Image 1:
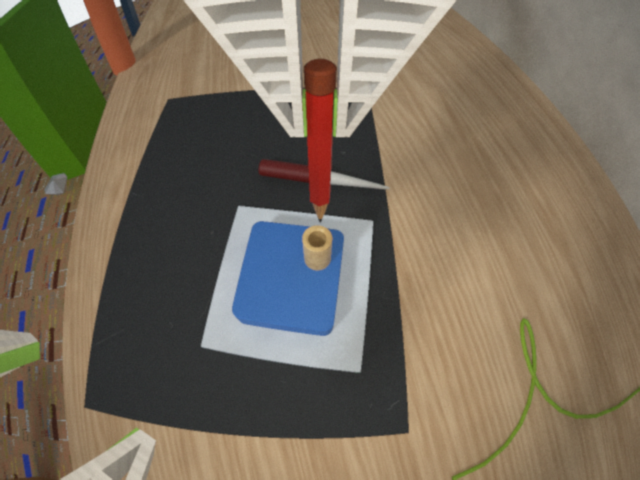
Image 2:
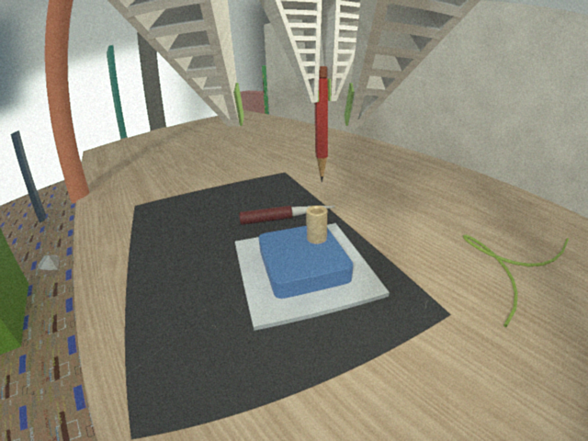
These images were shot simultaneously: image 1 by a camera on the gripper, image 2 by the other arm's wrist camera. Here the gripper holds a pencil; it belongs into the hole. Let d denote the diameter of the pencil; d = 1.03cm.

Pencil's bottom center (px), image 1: (320, 221)
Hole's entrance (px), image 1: (317, 237)
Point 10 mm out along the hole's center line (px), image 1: (317, 229)
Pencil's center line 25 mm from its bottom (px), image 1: (320, 194)
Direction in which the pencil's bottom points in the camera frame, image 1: [0.00, 0.47, 0.88]
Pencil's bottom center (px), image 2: (321, 182)
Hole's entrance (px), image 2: (316, 210)
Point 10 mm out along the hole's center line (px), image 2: (316, 200)
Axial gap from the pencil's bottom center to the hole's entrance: 29 mm
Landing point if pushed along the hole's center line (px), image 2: (321, 212)
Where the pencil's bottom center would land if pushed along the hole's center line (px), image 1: (320, 246)
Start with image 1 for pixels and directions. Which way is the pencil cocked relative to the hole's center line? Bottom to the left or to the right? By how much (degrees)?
0 degrees
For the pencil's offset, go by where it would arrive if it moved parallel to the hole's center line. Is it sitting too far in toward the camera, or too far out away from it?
Too far in toward the camera
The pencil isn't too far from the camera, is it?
No, it isn't.
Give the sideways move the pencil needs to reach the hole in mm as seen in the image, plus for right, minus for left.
-2 mm
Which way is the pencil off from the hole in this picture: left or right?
right
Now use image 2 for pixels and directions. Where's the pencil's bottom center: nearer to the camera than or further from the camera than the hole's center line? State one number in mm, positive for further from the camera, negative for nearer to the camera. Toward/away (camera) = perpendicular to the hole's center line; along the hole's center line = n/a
-4
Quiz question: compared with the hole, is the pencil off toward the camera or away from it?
Toward it
